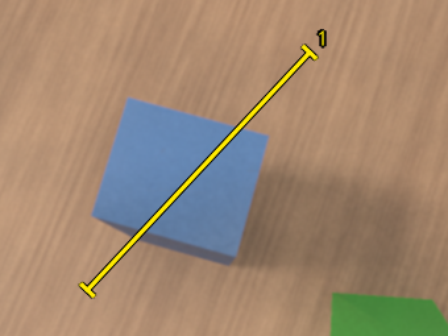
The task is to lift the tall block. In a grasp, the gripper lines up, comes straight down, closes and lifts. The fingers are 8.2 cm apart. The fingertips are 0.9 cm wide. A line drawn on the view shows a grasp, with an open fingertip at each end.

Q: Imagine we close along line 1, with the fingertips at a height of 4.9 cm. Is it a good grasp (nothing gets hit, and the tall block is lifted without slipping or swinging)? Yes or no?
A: Yes
